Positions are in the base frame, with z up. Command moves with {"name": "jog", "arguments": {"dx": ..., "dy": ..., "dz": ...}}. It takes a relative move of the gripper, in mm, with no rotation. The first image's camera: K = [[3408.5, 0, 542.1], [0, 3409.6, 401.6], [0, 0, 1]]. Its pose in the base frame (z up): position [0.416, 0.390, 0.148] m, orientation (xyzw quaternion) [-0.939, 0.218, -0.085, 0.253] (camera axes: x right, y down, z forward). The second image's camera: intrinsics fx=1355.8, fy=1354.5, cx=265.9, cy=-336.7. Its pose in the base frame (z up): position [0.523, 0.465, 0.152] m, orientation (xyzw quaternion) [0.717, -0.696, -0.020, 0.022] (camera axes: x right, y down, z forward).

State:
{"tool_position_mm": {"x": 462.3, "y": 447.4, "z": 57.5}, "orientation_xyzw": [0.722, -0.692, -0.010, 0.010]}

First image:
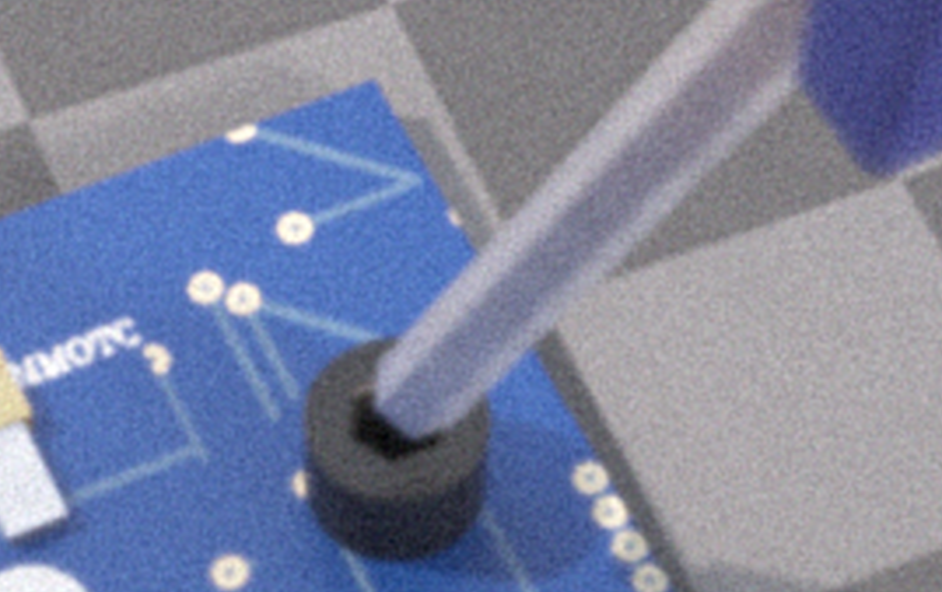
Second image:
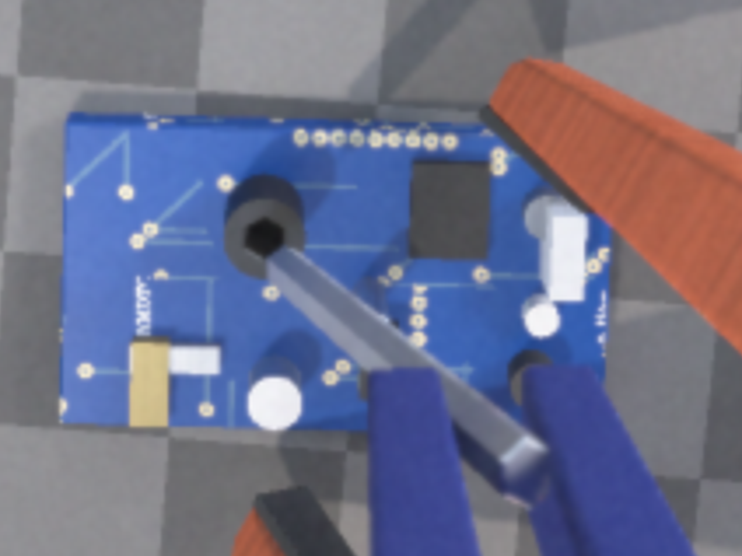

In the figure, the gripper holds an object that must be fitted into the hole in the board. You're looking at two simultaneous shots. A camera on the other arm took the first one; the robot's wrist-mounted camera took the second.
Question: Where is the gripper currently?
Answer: {"x": 462.3, "y": 447.4, "z": 57.5}

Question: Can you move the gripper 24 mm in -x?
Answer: {"name": "jog", "arguments": {"dx": -24.0, "dy": 0.0, "dz": 0.0}}

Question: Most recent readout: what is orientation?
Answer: [0.722, -0.692, -0.010, 0.010]
